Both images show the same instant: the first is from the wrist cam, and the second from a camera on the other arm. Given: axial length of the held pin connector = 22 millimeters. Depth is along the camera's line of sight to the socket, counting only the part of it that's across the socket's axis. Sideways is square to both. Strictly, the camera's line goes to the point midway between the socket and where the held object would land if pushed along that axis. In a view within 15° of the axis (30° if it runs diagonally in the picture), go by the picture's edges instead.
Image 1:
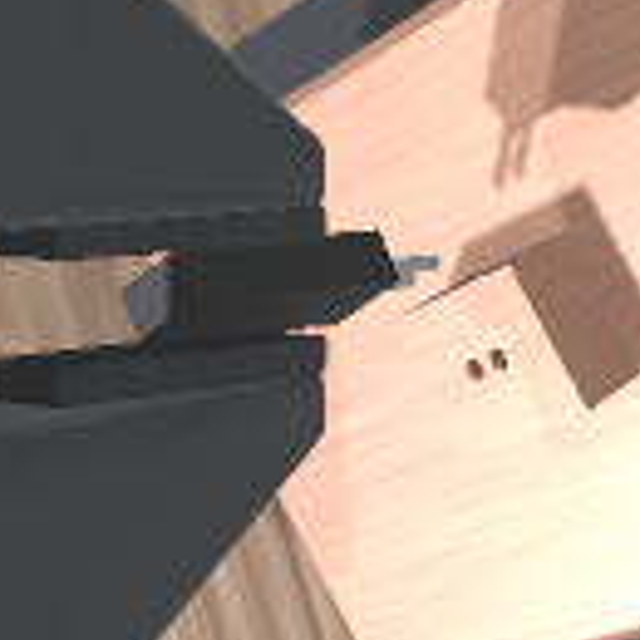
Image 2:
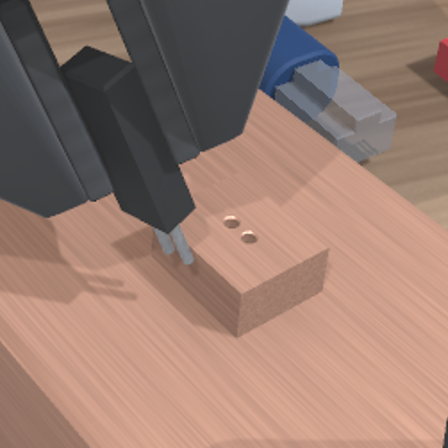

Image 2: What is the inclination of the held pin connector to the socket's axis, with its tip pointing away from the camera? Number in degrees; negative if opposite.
+3

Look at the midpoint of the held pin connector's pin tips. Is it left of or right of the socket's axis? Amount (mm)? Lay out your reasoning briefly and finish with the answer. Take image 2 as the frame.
Tip at (178, 255), socket at (240, 229)
Gap along the axis ≈ 0.8 mm
Pushed straight in, it lands at (178, 261)
Its miss has a component of 58.9 px left
Scale that way ≈ 10.97 px/mm
Offset = 58.9 / 10.97 = 5.4 mm
=> 5.4 mm left

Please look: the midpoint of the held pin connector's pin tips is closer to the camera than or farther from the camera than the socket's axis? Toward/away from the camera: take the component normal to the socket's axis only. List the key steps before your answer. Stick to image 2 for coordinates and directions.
Image 2: tip at (178, 255), socket at (240, 229)
Image 1: tip at (422, 271), socket at (486, 365)
Let g be the gap along the axis, d the offset away from image 2's camera, and s the offset to the right in image 2
s ≈ -5.4 mm
In image 2 it looks -2.8 mm out along the axis: 0.74 g + 0.67 d + 0.02 s = -2.8
In image 1 it looks 0.2 mm out along the axis: 0.77 g - 0.43 d + 0.47 s = 0.2
Solving: g = 0.8 mm, d = -4.9 mm
=> Closer

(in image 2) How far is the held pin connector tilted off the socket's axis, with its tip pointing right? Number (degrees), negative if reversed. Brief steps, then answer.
Tip at (178, 255)
20 mm back along its center line: (103, 85)
If it were straight, that would be at (189, 70)
The difference has a component of 84.6 px left
At about 12.68 px/mm, that's 84.6 / 12.68 = 6.7 mm
Its tail end leans asin(6.7 / 20) = 20° that way, so its tip points right
=> +20

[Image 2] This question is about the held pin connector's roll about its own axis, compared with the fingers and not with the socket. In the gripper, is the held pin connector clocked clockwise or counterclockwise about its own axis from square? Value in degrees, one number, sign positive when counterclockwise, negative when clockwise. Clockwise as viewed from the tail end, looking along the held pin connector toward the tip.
+29

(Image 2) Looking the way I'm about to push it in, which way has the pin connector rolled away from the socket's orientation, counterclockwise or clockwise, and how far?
Counterclockwise, 8°.

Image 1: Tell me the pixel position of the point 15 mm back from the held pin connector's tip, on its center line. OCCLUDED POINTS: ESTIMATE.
(250, 287)

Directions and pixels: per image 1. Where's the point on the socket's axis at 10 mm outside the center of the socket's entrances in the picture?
(379, 434)

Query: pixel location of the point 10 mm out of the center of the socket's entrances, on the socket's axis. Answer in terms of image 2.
(248, 145)

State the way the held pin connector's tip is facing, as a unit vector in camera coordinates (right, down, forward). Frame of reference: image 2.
[0.31, 0.71, 0.63]

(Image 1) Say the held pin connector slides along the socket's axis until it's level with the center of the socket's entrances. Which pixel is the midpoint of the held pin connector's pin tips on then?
(431, 266)

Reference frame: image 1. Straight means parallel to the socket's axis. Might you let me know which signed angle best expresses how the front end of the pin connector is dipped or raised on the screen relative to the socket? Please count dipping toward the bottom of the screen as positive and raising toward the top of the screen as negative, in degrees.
+16°

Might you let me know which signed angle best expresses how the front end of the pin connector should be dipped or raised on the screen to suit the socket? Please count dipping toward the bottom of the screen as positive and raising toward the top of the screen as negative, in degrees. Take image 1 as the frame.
-16°
